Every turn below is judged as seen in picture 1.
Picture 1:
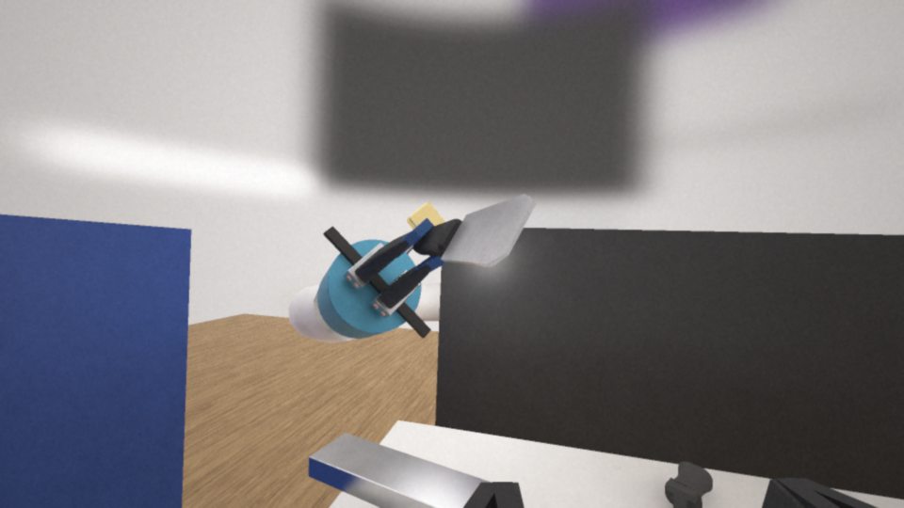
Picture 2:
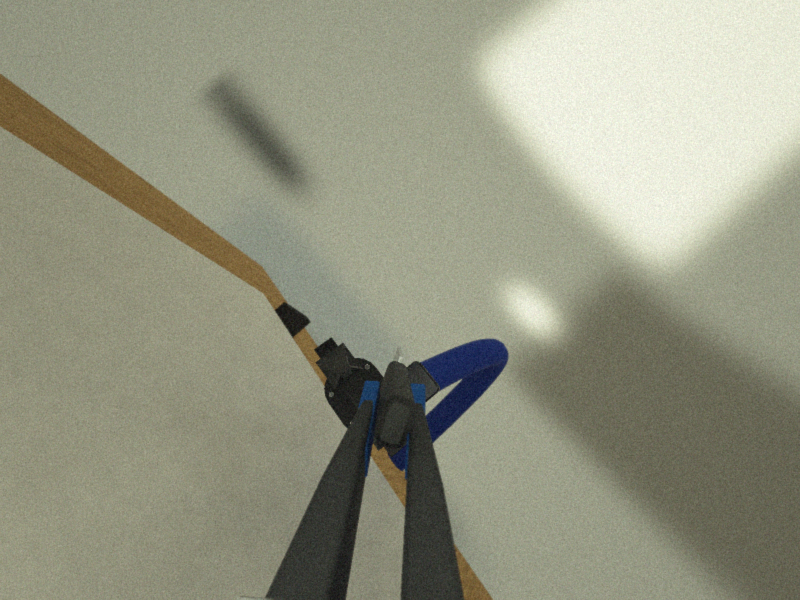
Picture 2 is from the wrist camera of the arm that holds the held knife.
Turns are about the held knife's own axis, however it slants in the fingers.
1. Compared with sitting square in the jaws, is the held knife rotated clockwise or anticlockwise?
anticlockwise
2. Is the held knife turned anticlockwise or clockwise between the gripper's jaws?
anticlockwise
